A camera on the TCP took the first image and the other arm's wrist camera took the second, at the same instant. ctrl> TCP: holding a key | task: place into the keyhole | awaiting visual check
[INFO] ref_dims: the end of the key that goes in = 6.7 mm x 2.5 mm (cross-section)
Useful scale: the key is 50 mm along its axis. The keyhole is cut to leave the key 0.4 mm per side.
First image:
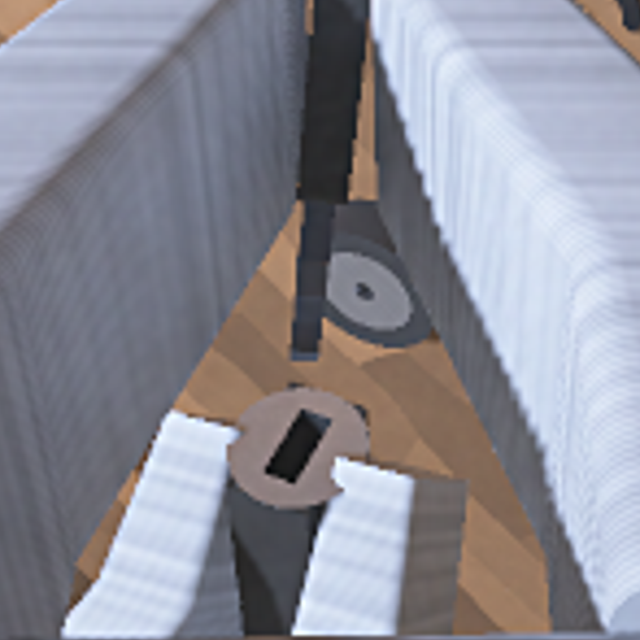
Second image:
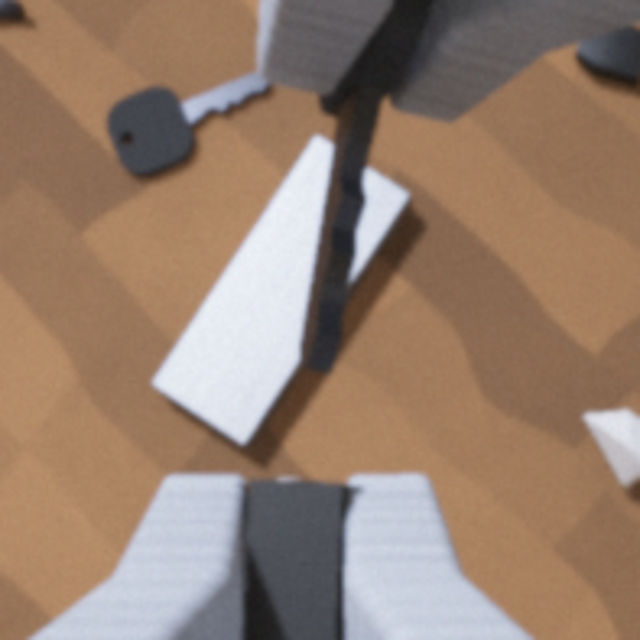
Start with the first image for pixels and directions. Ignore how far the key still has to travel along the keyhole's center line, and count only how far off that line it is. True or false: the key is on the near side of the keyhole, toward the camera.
False
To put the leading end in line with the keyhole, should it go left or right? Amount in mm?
1 mm left
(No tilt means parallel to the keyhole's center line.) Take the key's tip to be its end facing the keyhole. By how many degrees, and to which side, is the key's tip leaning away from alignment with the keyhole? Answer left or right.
6 degrees, left
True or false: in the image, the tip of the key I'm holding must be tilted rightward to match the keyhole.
True
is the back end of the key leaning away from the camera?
no
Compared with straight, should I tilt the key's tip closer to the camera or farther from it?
Closer to the camera.
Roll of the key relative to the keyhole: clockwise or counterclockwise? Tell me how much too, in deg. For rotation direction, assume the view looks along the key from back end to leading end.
23° counterclockwise
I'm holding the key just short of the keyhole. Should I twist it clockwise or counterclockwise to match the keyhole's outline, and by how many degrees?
Clockwise, 23 degrees.
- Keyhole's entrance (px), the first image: (298, 445)
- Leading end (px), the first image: (304, 351)
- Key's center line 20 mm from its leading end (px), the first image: (320, 190)
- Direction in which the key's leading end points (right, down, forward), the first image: [-0.13, 0.78, 0.61]
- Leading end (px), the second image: (316, 372)
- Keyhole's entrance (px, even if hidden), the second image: (304, 489)
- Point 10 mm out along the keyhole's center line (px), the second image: (309, 381)
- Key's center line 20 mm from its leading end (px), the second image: (351, 163)
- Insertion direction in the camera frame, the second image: [-0.04, 1.00, -0.04]
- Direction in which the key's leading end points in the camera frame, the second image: [-0.16, 0.99, -0.03]
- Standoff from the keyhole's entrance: 11 mm
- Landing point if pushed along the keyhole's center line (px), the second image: (310, 491)
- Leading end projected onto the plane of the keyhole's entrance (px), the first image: (310, 434)
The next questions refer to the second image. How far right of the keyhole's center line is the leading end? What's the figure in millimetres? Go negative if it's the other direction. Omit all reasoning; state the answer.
1
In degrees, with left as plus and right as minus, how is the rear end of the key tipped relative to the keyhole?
-7°
